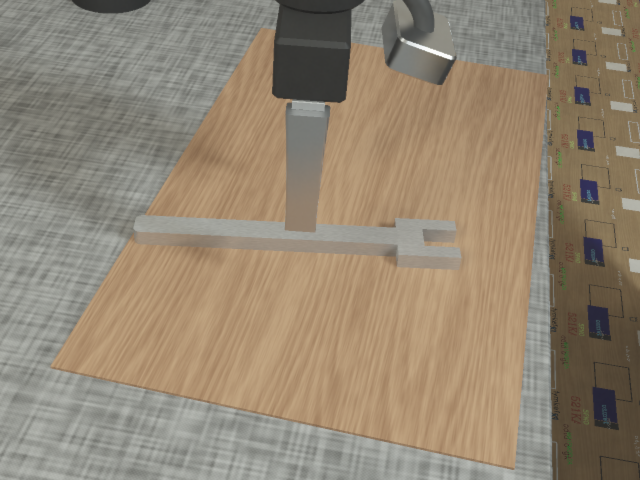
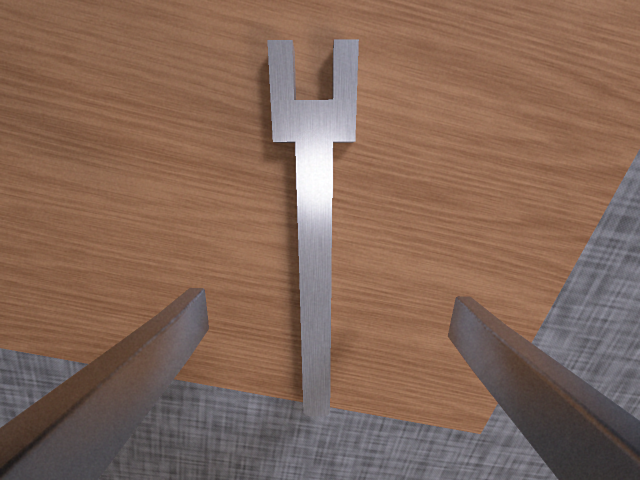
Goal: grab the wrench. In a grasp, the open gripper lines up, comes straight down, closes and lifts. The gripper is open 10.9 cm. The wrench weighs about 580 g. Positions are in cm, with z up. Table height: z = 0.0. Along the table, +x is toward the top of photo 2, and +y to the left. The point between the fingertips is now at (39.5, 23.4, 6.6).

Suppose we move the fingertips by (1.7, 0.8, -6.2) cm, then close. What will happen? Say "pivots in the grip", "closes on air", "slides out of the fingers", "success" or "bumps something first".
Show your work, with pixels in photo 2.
Open fingertips: (231, 234) and (397, 240)
Their height above the table: 0.4 cm
Way in: clear.
The fingers overlap it by 0.8 cm from their tips.
Width at the pads: 2.1 cm
Once gripped, the pads press on it head-on.
Weight: about 580 g
Center of mass: (315, 249), 0.8 cm horizontally from the middle of where it's gripped
The pads can hold that.
Answer: success
